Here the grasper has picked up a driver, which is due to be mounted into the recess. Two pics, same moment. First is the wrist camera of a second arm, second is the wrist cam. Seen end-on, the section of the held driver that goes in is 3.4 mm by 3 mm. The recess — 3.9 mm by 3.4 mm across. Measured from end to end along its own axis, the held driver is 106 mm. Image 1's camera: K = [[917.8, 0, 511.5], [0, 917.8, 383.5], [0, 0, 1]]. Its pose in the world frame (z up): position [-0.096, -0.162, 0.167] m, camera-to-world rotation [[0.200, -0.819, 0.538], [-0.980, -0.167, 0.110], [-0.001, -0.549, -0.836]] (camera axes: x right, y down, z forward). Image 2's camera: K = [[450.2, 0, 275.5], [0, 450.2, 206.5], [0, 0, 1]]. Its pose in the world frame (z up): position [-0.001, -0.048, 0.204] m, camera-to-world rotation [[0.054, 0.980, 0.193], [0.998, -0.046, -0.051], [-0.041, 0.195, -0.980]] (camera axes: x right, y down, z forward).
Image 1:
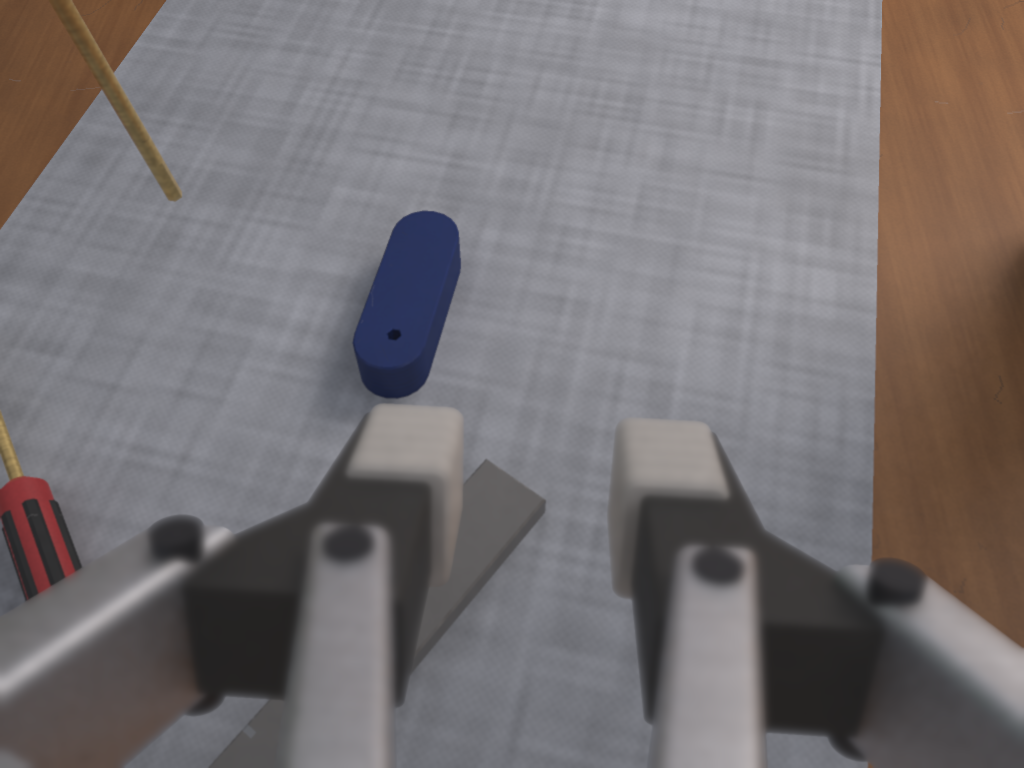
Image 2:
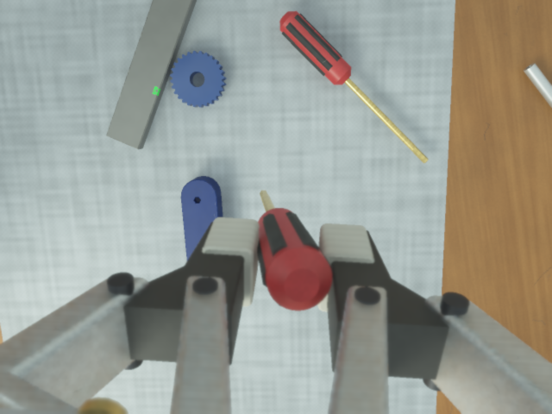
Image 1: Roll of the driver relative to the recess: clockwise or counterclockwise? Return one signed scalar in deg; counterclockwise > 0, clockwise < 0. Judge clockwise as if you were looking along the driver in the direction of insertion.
-6
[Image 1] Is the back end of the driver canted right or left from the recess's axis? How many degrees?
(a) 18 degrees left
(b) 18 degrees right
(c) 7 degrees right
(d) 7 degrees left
d
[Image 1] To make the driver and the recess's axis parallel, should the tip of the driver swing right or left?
Left
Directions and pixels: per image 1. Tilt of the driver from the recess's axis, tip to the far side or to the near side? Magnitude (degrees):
4 degrees to the near side
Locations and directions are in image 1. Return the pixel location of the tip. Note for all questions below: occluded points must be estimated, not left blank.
(175, 196)
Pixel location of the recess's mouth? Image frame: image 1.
(393, 334)
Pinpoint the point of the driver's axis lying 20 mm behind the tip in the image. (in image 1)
(132, 123)
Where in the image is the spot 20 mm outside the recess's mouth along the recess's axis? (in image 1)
(385, 286)
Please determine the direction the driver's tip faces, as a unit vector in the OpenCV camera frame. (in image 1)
[0.13, 0.56, 0.81]
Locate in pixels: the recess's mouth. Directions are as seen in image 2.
(197, 200)
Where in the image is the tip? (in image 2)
(263, 193)
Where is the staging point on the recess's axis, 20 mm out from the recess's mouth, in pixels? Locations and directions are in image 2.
(188, 207)
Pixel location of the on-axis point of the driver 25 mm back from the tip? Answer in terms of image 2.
(268, 204)
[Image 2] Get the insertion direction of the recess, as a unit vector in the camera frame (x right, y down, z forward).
[0.04, -0.19, 0.98]
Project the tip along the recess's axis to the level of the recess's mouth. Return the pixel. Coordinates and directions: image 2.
(270, 176)
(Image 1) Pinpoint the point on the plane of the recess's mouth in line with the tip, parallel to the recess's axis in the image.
(237, 342)
